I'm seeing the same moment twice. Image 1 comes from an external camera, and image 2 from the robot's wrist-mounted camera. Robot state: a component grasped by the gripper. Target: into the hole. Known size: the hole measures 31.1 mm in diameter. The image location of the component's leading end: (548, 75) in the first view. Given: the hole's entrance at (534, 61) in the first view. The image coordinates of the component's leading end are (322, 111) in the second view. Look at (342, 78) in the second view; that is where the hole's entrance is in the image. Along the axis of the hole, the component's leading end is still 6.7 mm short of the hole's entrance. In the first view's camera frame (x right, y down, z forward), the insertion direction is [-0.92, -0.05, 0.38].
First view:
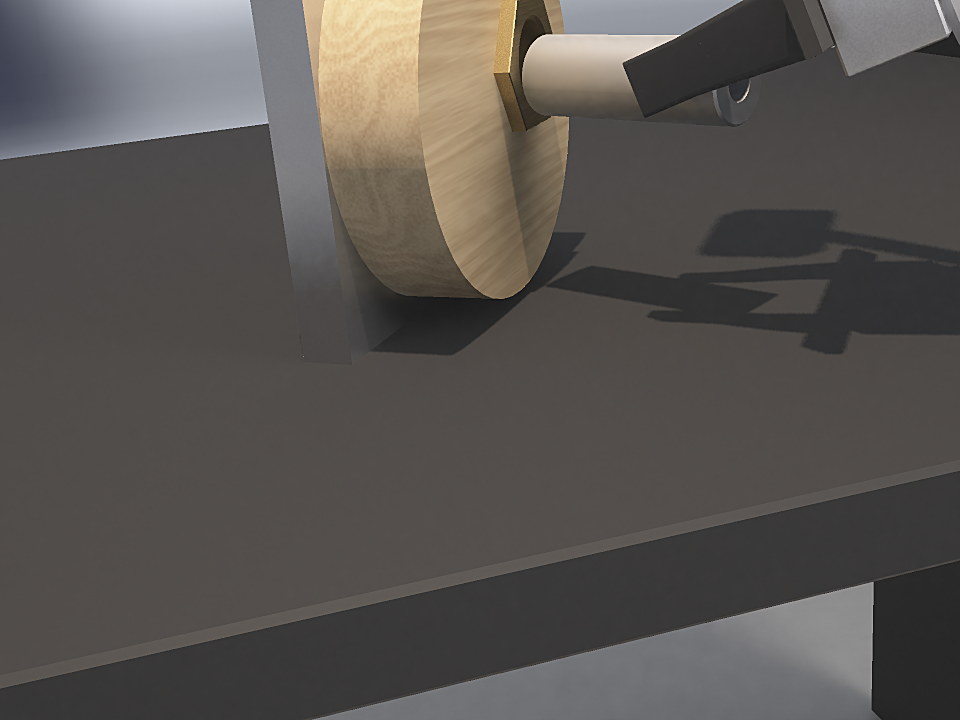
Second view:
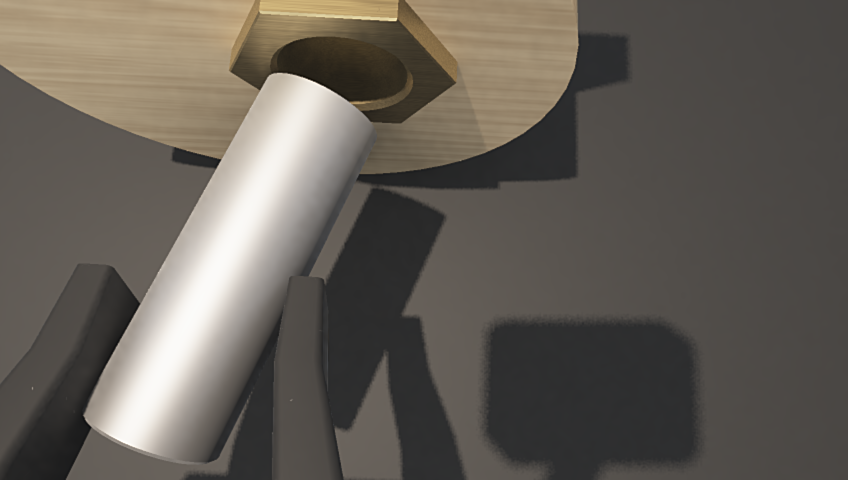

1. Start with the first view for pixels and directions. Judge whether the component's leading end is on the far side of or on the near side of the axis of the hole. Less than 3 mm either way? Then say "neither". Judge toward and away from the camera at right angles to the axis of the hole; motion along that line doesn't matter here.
near side

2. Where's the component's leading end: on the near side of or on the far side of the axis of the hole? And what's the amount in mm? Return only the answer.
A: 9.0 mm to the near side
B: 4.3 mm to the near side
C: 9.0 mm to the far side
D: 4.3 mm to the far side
B

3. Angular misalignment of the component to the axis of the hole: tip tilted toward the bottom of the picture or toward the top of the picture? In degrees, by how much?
up, 3°

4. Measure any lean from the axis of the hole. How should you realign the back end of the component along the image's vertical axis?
Tilt it up

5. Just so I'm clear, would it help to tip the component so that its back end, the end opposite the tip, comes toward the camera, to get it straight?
No

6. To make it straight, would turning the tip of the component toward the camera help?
Yes
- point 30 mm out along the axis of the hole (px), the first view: (611, 57)
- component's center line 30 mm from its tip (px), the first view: (612, 77)
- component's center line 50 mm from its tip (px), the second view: (224, 297)
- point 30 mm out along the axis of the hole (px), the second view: (331, 197)
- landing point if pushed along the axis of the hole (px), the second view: (324, 86)
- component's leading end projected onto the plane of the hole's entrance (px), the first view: (531, 75)

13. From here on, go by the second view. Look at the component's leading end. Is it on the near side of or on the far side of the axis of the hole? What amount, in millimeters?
far side, 5.5 mm
